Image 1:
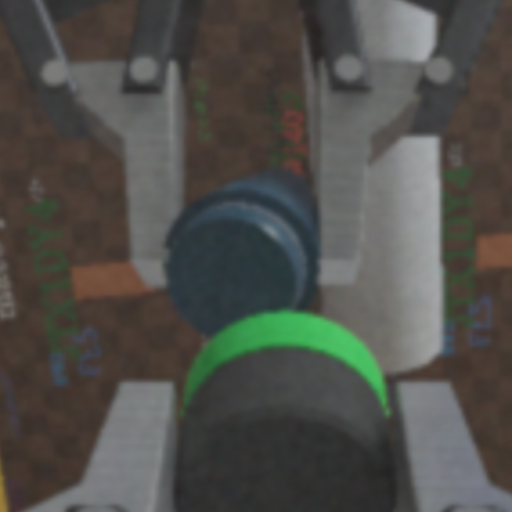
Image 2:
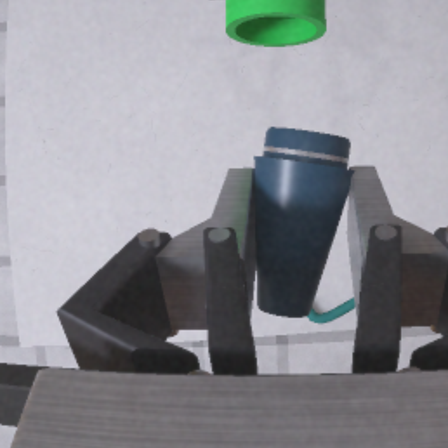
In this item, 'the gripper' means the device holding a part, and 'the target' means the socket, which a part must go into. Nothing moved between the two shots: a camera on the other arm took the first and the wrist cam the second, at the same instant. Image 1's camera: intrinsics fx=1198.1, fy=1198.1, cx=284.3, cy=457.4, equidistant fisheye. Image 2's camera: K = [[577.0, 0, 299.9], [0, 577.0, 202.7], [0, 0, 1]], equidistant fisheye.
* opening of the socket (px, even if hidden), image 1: (284, 400)
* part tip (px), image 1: (231, 281)
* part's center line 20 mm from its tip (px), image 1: (254, 242)
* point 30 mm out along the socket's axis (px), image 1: (284, 301)
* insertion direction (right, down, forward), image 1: [0.00, 0.56, -0.83]
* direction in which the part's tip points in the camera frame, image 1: [-0.16, 0.47, -0.87]
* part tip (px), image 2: (309, 133)
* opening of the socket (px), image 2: (275, 31)
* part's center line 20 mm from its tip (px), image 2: (297, 211)
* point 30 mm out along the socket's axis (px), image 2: (276, 139)
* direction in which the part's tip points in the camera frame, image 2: [0.14, -0.99, -0.06]
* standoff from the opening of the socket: 29.3 mm
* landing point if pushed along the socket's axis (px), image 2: (307, 25)
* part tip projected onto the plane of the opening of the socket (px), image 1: (222, 376)
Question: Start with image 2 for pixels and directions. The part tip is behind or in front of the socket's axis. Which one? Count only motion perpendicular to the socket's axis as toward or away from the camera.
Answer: in front
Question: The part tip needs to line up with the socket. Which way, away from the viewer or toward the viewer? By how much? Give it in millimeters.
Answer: 4.1 mm away
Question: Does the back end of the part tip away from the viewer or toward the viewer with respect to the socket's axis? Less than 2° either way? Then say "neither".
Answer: away
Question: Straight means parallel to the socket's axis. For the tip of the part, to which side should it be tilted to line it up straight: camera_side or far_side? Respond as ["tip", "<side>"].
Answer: ["tip", "far_side"]
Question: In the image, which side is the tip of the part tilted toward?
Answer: Right
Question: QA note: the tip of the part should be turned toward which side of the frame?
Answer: Left
